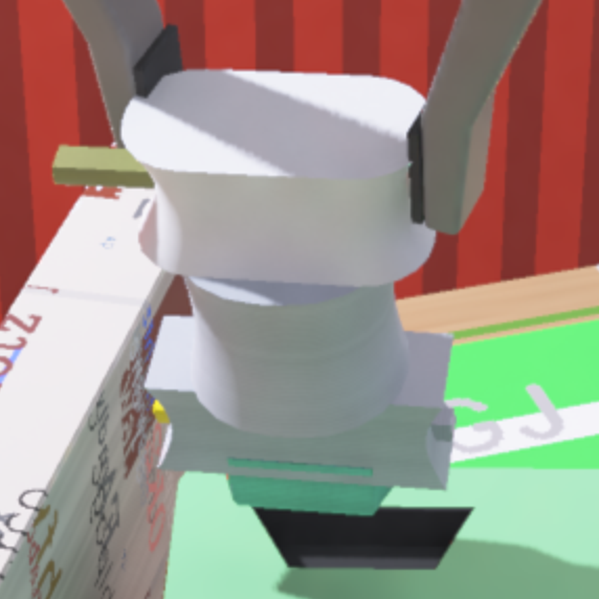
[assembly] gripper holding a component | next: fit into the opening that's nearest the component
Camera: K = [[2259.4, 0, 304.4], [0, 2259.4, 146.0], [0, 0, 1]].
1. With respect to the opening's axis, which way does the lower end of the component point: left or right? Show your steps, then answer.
Lower end at [311, 476]
50 mm back along its center line: [285, 214]
If it were straight, that would be at [309, 167]
The difference has a component of 23.7 px left
At about 7.79 px/mm, that's 23.7 / 7.79 = 3.0 mm
Its top leans asin(3.0 / 50) = 3° that way, so its lower end points right
Answer: Right
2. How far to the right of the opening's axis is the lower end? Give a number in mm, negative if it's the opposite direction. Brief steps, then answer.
Lower end at [311, 476], opening at [361, 536]
Gap along the axis ≈ 10.4 mm
Pushed straight in, it lands at [311, 534]
Its miss has a component of 50.0 px left
Scale that way ≈ 6.99 px/mm
Offset = 50.0 / 6.99 = 7.2 mm
Answer: -7.2
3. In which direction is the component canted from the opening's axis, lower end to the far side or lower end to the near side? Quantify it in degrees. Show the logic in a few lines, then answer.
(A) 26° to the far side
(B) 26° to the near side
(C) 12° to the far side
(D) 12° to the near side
If it were straight, the component would be seen about 53° from end-on
It's seen about 41° from end-on
Its top leans 53 - 41 = 12° to the near side, so its lower end points to the far side
Answer: C
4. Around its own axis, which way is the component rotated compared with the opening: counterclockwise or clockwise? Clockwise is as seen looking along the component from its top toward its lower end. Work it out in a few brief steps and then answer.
Across its lower end, its midline runs from [211, 469] to [413, 484]
Matched to the opening, that would run from [209, 479] to [414, 473]
So it's rolled about 8° clockwise
Answer: Clockwise
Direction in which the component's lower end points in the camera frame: [0.07, 0.76, 0.65]
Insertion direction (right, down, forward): [0.01, 0.88, 0.48]
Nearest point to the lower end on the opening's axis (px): [362, 478]
